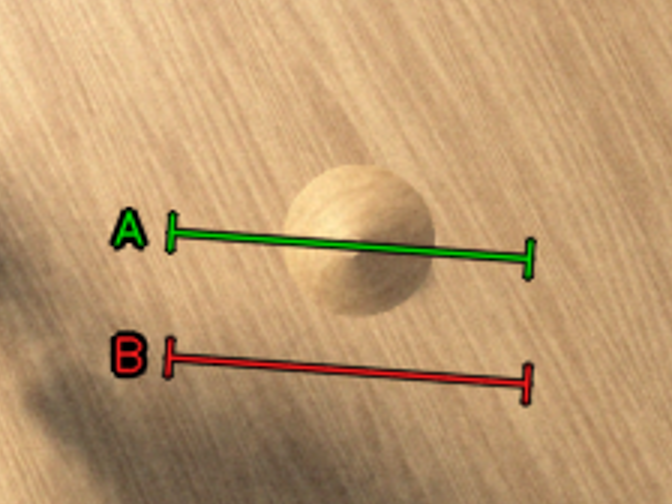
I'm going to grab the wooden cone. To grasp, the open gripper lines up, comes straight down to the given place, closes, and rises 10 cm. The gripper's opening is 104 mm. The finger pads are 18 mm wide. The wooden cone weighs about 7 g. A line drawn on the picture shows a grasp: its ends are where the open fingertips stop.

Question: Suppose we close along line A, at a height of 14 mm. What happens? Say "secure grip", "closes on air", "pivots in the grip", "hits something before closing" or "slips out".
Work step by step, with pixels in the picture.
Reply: Open fingertips: [171, 232] and [529, 258]
Way in: clear.
The fingers overlap it by 4 mm from their tips.
They meet a corner or a slope.
That's too steep for friction to hold.
Answer: slips out
